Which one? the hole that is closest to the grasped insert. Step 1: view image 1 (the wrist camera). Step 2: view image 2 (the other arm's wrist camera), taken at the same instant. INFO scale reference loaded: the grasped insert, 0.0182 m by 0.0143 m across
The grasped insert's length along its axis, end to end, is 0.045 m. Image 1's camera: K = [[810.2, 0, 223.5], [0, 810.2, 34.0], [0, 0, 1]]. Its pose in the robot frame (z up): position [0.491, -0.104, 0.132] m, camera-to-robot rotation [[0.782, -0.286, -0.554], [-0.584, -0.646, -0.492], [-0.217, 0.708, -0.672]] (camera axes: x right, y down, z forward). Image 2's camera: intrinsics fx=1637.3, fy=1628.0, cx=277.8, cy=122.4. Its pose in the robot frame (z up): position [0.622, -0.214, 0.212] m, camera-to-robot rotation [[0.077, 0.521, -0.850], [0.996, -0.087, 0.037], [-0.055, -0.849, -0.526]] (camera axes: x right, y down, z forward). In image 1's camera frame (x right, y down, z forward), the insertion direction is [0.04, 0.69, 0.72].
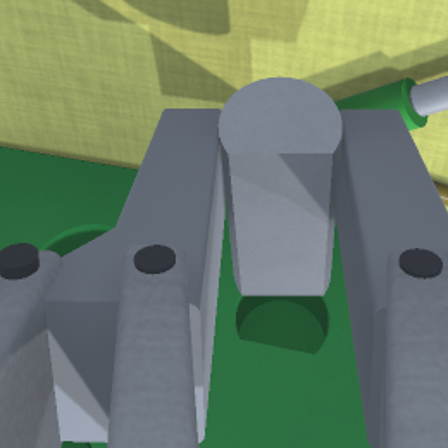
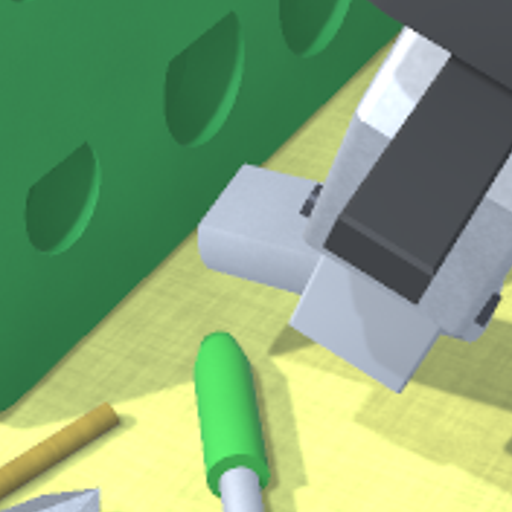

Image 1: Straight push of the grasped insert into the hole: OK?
No. Twist the grasped insert 10° clockwise, as seen from its rear end. Move the grasped insert 6.6 mm away from the camera. Then push it straight in.
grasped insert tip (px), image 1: [282, 269]
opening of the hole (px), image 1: [282, 317]
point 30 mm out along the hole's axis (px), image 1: [284, 249]
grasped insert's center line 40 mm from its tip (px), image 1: [280, 144]
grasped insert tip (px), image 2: [227, 216]
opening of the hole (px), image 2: [63, 196]
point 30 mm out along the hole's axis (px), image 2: [208, 240]
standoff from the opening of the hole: 34.6 mm
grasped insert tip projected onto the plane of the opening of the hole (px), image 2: [57, 166]
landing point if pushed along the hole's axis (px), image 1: [279, 346]
